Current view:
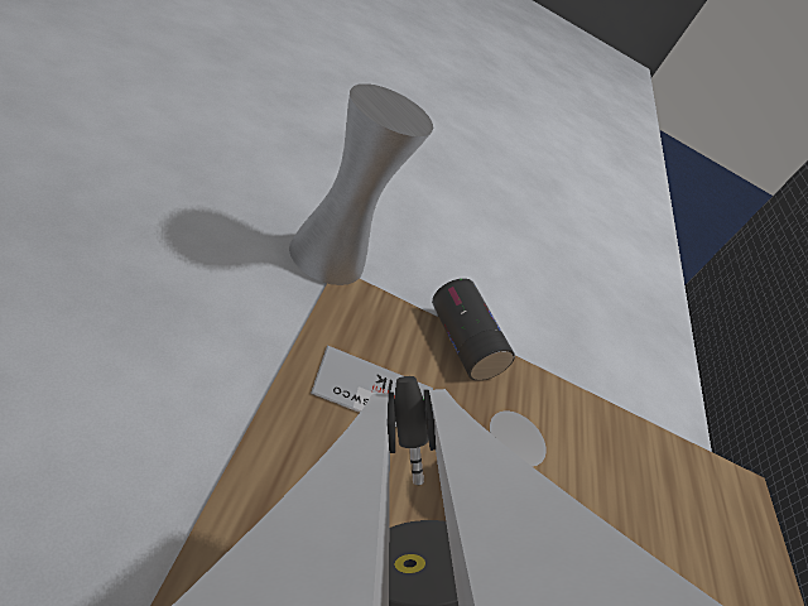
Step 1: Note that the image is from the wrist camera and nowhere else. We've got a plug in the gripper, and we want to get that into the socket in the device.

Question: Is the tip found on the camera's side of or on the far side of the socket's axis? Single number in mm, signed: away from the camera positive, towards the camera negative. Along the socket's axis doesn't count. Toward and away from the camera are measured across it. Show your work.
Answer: Tip at (418, 483), socket at (410, 563)
Gap along the axis ≈ 22.5 mm
Pushed straight in, it lands at (421, 549)
Its miss has a component of 13.8 px away from the camera
Scale that way ≈ 1.92 px/mm
Offset = 13.8 / 1.92 = 7.2 mm
So: 7.2
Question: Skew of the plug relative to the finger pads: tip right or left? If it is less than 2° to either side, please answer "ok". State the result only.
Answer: right
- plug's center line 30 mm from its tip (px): (407, 392)
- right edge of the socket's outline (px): (416, 563)
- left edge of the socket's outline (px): (403, 564)
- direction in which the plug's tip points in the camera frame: [0.11, 0.97, 0.20]
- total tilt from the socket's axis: 4°
